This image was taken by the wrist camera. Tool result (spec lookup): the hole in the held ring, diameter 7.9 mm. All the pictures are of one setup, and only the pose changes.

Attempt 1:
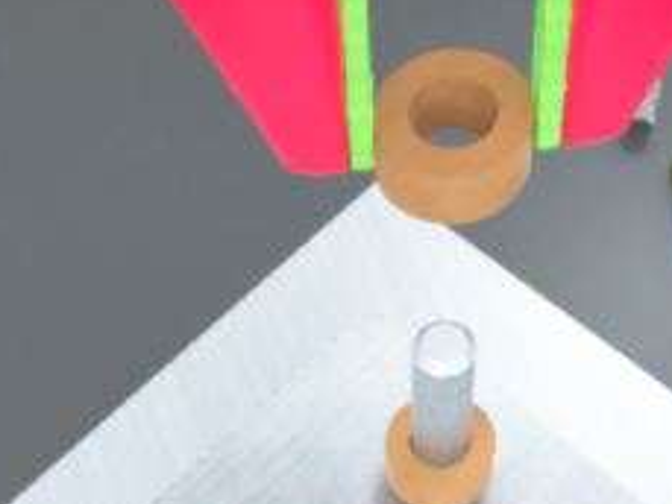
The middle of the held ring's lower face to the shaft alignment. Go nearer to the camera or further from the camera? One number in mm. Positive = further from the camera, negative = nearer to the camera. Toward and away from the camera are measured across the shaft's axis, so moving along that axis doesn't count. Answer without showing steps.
0.0
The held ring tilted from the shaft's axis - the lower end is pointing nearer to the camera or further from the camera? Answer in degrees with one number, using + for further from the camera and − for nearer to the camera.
0

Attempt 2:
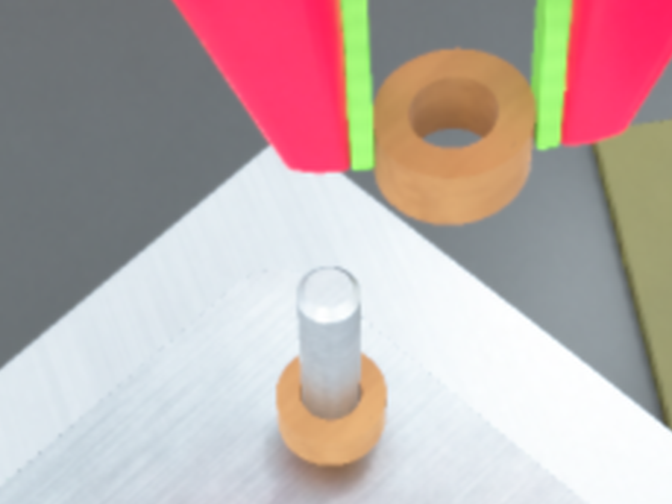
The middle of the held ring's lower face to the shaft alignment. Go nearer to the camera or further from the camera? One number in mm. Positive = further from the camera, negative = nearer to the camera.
3.3
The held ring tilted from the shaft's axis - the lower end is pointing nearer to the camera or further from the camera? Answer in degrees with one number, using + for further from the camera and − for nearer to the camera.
-1

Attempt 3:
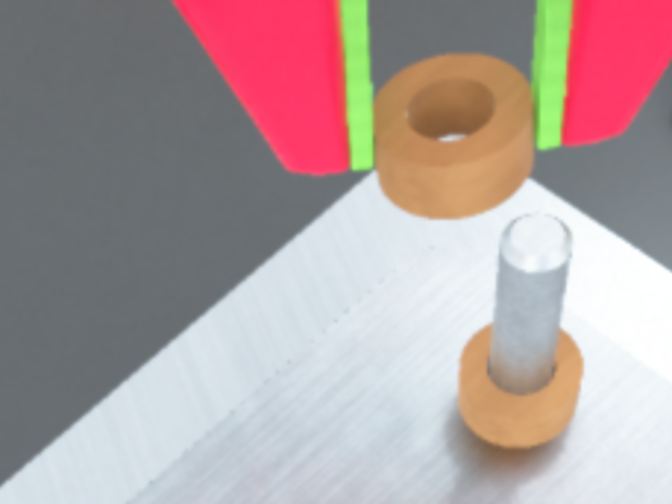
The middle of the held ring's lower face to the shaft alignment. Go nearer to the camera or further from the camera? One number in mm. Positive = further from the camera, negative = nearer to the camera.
2.3
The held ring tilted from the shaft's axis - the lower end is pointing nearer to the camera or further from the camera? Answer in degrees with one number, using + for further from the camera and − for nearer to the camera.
-5

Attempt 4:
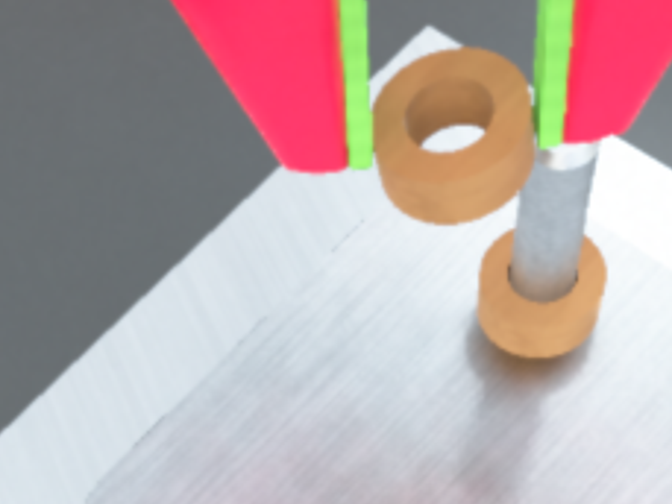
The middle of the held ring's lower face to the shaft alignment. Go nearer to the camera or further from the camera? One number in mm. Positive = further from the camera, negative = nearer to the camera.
8.6
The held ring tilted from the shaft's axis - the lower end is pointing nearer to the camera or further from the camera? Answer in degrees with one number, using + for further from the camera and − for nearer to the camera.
3

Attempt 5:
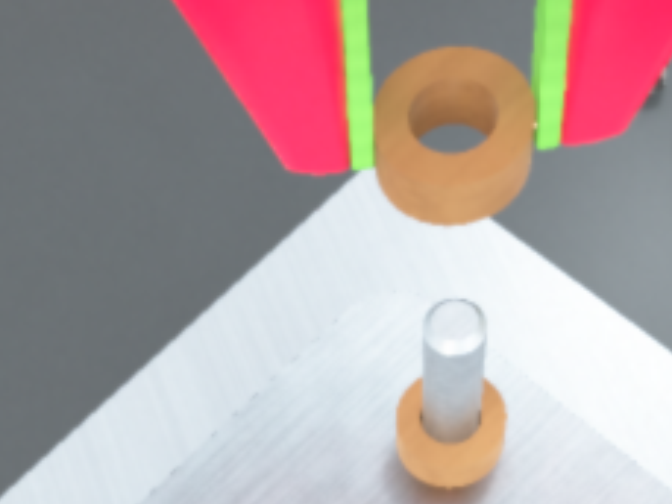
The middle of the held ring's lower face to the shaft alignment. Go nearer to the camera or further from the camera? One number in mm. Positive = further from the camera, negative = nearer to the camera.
0.9
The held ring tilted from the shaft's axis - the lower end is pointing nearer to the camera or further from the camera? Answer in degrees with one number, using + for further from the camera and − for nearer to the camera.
3

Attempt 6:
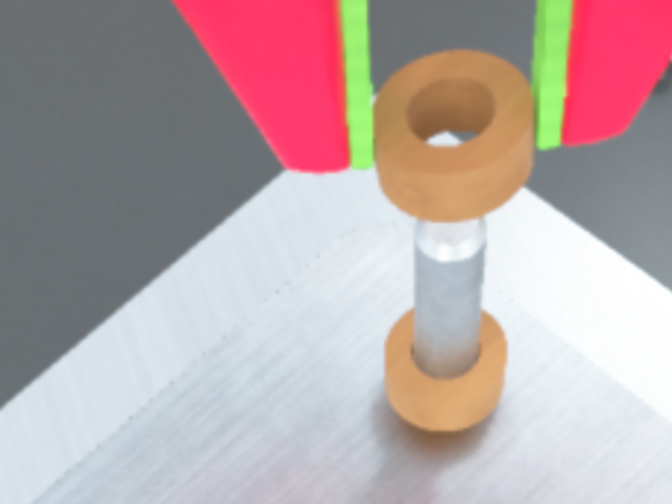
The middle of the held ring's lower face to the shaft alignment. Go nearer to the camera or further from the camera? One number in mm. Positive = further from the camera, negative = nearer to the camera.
1.4
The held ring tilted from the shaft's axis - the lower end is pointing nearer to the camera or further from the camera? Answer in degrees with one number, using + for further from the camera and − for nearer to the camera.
-2
